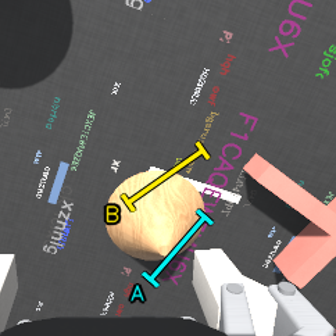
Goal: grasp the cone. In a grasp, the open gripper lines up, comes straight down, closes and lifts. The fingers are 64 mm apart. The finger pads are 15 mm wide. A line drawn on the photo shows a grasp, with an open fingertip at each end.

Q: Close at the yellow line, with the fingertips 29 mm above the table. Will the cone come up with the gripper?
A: No
